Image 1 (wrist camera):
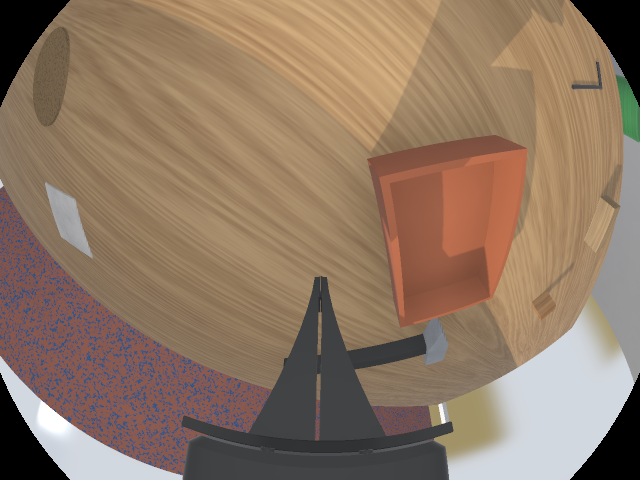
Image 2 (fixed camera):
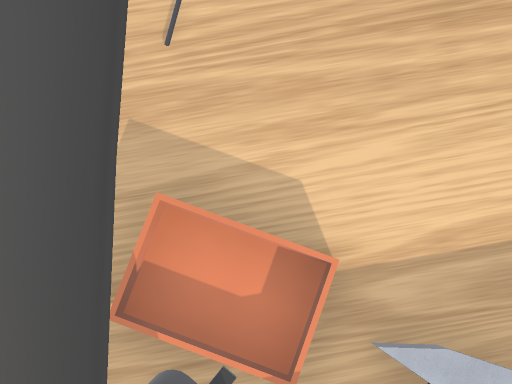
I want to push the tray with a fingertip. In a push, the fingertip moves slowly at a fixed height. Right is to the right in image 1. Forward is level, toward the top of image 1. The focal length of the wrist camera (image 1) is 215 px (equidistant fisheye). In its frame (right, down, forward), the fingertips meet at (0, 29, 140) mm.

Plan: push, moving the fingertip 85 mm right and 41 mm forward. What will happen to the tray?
It slides, and turns clockwise by about 25° (seen from above).
